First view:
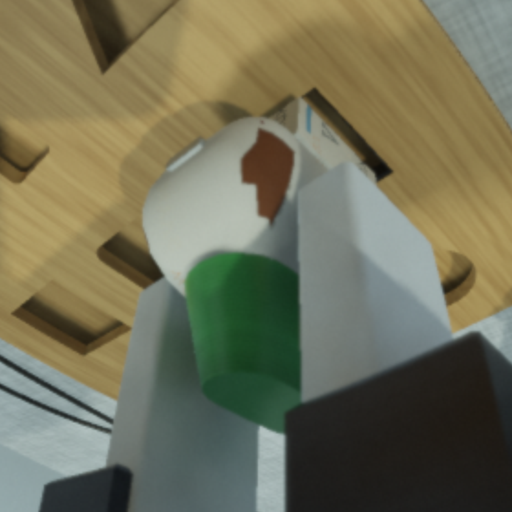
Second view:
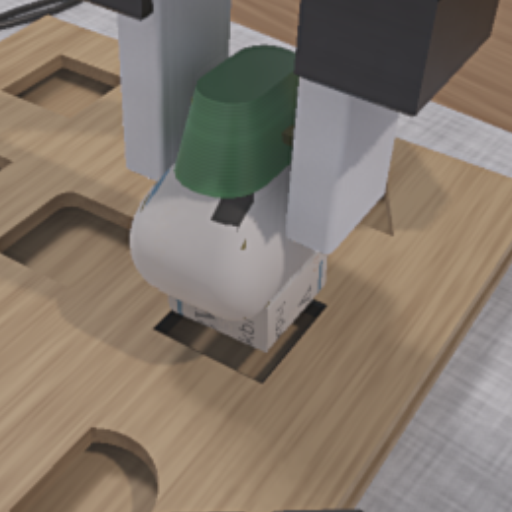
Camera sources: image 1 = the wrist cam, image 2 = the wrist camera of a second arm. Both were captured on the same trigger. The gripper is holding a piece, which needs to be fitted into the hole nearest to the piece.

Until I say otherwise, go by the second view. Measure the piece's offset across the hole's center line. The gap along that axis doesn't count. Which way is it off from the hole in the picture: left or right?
Right
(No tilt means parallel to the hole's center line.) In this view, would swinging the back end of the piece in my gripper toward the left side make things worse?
Yes
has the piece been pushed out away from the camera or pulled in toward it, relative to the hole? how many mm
pushed out away from the camera, 3 mm
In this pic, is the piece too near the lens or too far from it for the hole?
Too far
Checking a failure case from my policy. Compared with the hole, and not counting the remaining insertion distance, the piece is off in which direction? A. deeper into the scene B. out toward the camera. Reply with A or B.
A
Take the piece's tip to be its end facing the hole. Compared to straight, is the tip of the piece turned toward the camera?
Yes
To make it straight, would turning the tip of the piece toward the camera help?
No
